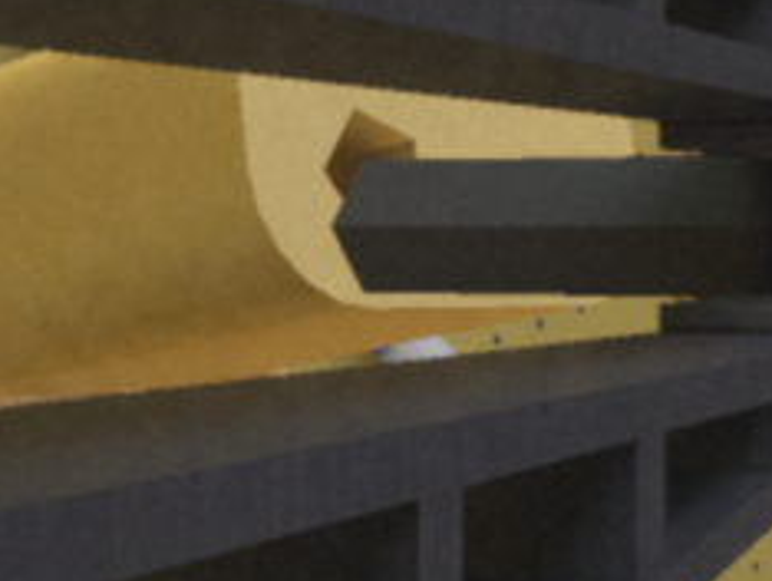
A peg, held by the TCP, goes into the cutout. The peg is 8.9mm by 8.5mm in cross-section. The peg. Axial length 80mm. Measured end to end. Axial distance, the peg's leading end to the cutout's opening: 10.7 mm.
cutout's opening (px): x=377, y=174
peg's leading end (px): x=376, y=226
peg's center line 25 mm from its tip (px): x=709, y=226
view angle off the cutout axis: 47°
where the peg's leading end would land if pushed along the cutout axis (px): x=264, y=255
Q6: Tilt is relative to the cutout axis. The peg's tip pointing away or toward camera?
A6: toward
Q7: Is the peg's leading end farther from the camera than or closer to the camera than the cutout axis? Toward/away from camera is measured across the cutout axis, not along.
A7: closer
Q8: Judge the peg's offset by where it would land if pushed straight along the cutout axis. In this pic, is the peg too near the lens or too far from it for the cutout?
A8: Too near
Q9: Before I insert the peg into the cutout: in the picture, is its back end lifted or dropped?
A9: Dropped
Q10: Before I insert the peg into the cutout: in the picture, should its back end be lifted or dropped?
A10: Lifted
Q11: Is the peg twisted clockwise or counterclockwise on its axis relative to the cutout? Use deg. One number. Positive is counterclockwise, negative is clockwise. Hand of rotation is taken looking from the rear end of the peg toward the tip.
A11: 3
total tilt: 13°
